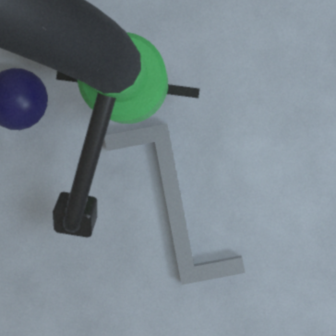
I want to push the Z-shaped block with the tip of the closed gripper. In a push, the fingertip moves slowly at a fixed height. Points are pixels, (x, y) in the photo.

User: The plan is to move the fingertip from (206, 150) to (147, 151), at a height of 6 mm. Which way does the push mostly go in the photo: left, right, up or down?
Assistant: left

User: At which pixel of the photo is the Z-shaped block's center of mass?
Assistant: (174, 203)

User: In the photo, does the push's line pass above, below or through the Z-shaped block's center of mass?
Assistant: Above it

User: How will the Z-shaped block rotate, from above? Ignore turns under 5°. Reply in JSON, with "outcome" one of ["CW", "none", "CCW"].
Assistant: {"outcome": "CCW"}
